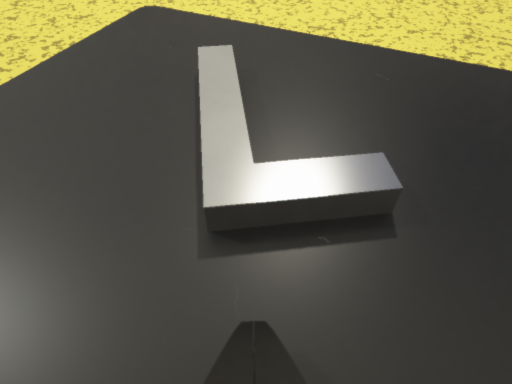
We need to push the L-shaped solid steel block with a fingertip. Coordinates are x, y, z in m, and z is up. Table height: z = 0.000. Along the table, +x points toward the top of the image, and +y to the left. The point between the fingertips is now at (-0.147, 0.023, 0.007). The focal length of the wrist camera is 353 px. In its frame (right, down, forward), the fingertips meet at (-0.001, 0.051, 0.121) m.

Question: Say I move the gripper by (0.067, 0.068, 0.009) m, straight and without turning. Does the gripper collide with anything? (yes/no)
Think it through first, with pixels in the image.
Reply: Path of the gripper's tip: (253, 339) to (103, 181)
Height above the table: 0.007 m to 0.016 m
Nothing is in the way.
Answer: no
